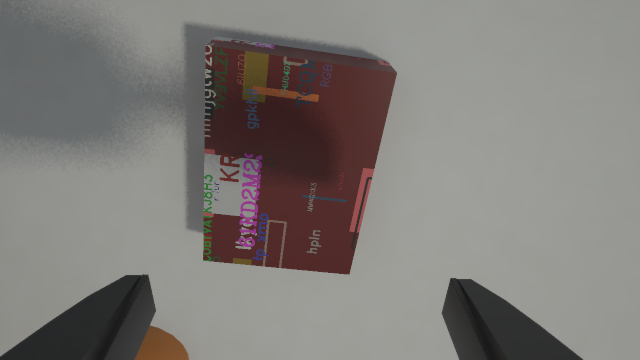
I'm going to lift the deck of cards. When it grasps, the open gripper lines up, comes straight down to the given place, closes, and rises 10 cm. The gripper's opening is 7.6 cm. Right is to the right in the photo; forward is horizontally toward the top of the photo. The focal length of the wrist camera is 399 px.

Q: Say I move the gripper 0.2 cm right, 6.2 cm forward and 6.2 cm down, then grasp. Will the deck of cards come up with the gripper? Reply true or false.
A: false

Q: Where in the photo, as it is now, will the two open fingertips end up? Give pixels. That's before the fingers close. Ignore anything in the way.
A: (187, 5) and (423, 14)

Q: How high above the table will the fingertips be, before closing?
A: 0.6 cm

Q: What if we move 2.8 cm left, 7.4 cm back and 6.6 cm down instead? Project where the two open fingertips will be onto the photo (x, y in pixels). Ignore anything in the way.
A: (172, 308) and (327, 309)
